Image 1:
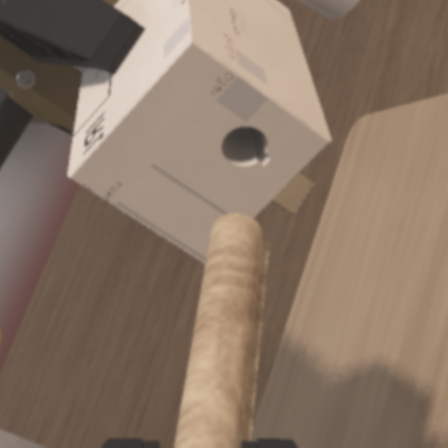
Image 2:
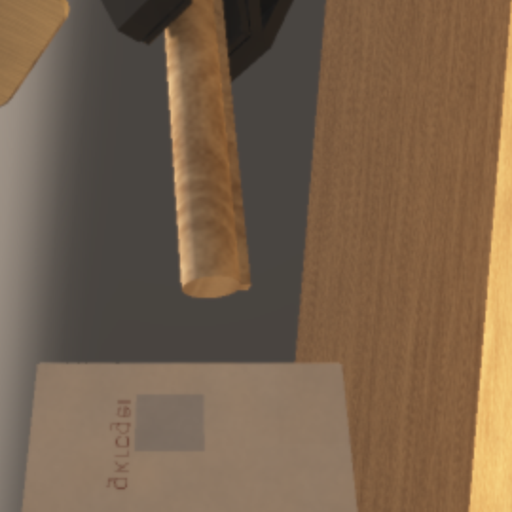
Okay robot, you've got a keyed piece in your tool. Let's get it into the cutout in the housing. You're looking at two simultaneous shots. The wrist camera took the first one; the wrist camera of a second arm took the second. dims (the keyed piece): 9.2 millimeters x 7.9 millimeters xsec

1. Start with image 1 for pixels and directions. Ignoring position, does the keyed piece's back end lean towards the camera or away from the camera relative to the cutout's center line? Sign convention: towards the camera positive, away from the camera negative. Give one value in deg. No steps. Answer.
-5
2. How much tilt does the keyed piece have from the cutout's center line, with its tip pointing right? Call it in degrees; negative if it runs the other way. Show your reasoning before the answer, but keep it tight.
Tip at (237, 232)
30 mm back along its center line: (213, 399)
If it were straight, that would be at (256, 382)
The difference has a component of 45.1 px left
At about 7.97 px/mm, that's 45.1 / 7.97 = 5.7 mm
Its back end leans asin(5.7 / 30) = 11° that way, so its tip points right
=> 11
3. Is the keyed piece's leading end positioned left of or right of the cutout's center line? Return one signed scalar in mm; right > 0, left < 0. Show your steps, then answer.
Tip at (237, 232), cutout at (244, 146)
Gap along the axis ≈ 22.4 mm
Pushed straight in, it lands at (226, 153)
Its miss has a component of 19.0 px left
Scale that way ≈ 5.7 px/mm
Offset = 19.0 / 5.7 = 3.3 mm
=> -3.3
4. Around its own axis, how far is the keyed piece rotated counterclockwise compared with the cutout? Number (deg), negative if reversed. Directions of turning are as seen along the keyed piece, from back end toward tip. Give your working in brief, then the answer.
Across its tip, its midline runs from (211, 219) to (262, 246)
Matched to the cutout, that would run from (214, 216) to (259, 248)
So it's rolled about 10° counterclockwise
=> 10
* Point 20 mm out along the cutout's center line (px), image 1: (256, 215)
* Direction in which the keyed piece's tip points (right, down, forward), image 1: [0.11, -0.49, 0.86]
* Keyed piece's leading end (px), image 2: (211, 287)
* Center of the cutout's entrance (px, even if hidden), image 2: (226, 458)
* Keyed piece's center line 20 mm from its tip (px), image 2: (200, 155)
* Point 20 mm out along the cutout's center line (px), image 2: (222, 314)
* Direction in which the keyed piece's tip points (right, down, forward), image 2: [0.07, 0.85, -0.52]
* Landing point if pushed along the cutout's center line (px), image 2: (214, 447)
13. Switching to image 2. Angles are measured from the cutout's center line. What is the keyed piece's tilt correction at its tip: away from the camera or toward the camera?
The tip needs 11° toward the camera.
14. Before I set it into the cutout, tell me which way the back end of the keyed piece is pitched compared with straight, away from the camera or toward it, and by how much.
Toward the camera by 11°
